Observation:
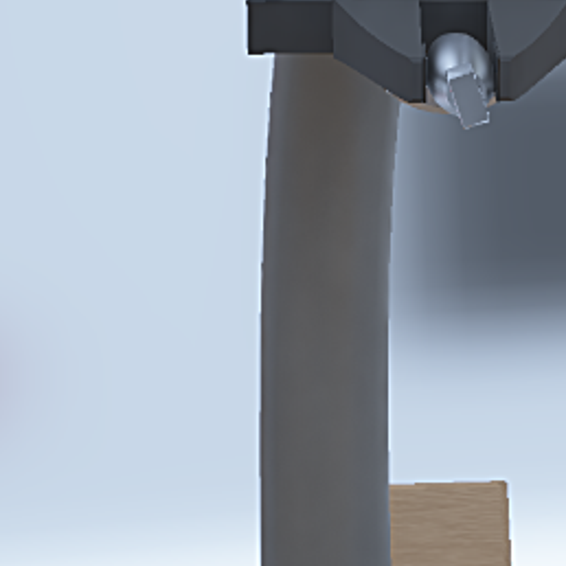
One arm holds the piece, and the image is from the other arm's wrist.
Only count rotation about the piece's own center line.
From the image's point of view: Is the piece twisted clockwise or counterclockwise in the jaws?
Counterclockwise
